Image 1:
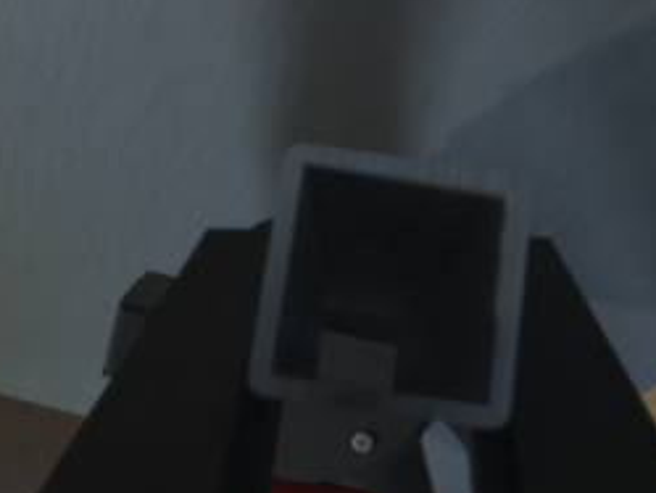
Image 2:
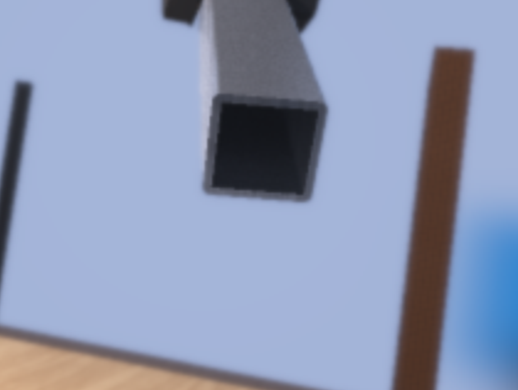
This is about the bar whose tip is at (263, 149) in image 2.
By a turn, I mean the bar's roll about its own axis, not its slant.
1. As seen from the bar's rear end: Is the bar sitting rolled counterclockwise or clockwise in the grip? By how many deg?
clockwise, 6°
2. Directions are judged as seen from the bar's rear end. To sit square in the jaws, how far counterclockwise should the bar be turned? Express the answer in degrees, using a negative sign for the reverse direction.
6
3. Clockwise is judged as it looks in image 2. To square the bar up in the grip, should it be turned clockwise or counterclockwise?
clockwise
